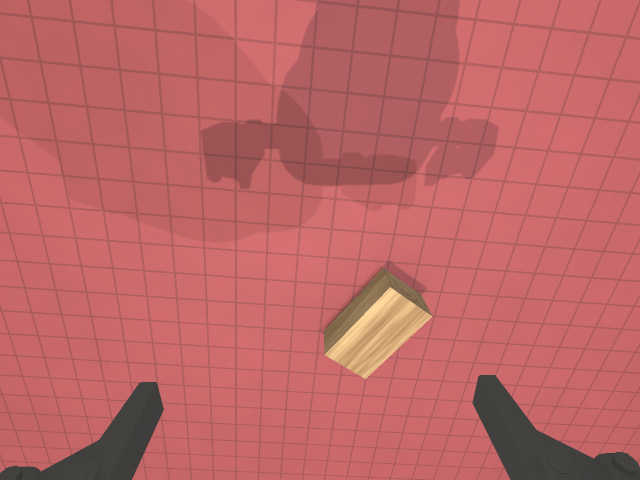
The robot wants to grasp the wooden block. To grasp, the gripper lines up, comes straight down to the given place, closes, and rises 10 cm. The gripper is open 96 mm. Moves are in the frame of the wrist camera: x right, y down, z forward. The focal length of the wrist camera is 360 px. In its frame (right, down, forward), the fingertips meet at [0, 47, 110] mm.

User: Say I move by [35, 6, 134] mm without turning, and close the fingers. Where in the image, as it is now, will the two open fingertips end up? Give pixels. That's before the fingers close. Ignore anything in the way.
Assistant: [300, 319] and [442, 316]

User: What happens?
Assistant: It's held firmly, and lifts cleanly.
